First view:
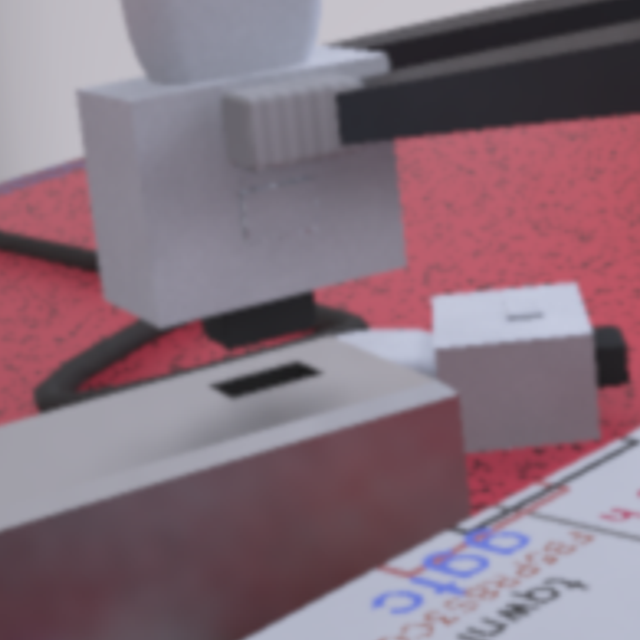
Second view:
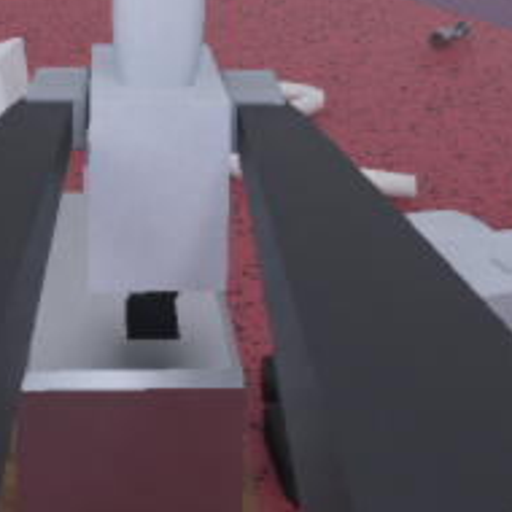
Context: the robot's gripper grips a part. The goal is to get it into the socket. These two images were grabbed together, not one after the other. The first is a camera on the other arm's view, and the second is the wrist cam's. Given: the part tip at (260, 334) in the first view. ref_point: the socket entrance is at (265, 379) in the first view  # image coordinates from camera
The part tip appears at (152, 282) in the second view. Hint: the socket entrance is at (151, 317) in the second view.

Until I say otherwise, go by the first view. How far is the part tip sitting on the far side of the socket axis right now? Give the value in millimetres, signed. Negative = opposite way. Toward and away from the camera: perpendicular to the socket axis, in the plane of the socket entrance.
0.0
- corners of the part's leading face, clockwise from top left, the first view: (208, 340), (289, 319), (313, 329), (231, 351)
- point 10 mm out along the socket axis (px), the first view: (255, 302)
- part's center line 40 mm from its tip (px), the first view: (224, 12)
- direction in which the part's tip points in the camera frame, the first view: [0.04, 0.92, 0.38]
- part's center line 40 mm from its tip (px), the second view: (155, 24)
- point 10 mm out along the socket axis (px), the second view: (152, 255)
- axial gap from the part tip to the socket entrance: 5.8 mm
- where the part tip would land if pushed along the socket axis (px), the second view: (151, 318)
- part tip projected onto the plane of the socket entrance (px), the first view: (266, 379)
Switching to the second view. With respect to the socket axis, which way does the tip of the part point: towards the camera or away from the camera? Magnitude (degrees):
0°
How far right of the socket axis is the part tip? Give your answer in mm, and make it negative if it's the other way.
0.0
